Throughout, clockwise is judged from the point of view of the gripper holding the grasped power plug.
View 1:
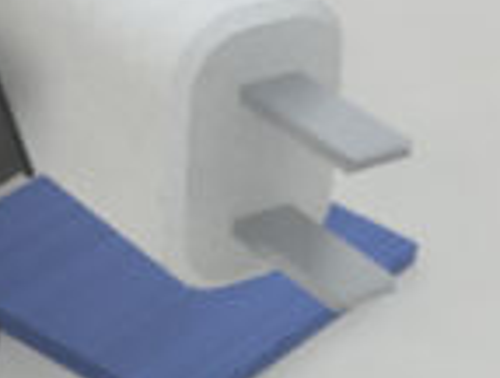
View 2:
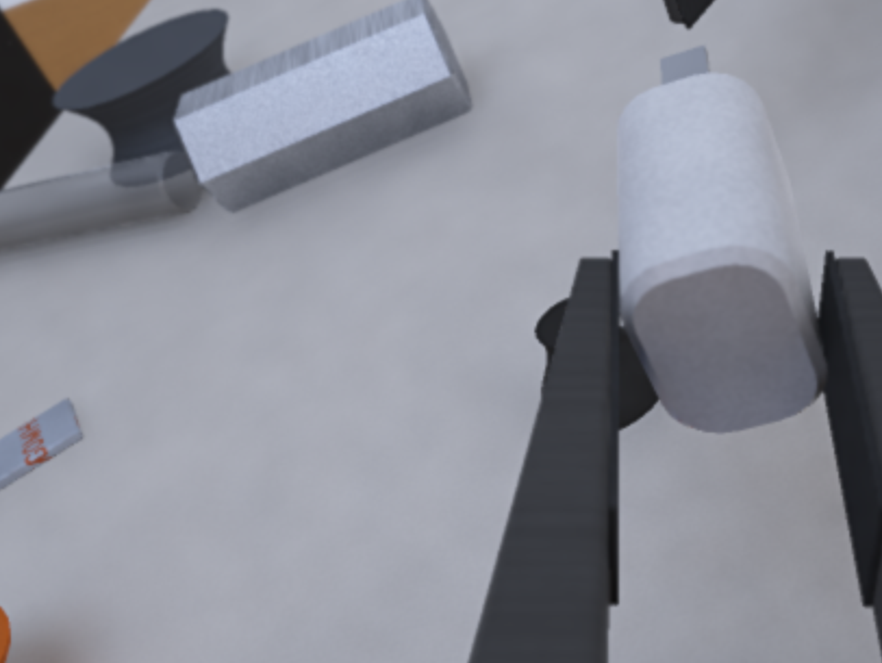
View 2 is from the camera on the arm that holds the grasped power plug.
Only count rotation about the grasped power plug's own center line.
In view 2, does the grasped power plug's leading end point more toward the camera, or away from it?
Away

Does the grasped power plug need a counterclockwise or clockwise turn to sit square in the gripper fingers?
Clockwise
